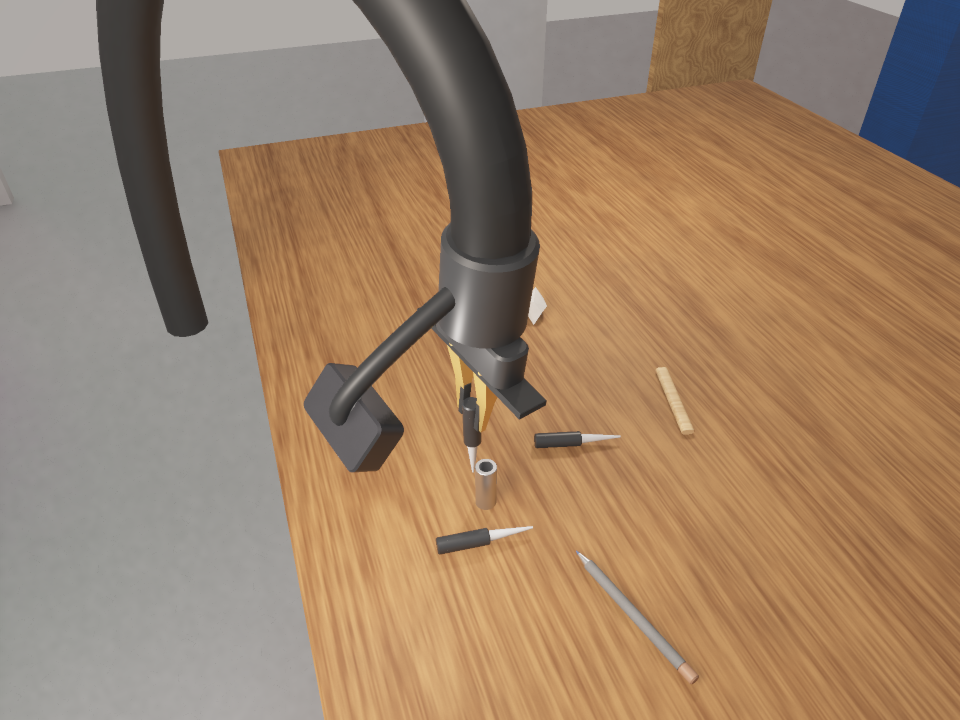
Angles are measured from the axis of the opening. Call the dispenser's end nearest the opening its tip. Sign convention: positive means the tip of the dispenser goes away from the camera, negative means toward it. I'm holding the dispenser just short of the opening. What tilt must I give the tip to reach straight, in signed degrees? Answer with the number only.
-3.2
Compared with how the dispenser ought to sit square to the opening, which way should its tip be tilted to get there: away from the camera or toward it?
Toward it
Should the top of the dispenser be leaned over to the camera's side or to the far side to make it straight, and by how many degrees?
To the far side, 3.2 degrees.
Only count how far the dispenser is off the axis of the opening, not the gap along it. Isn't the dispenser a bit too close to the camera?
Yes
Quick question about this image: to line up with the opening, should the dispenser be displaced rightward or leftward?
It should be displaced rightward.
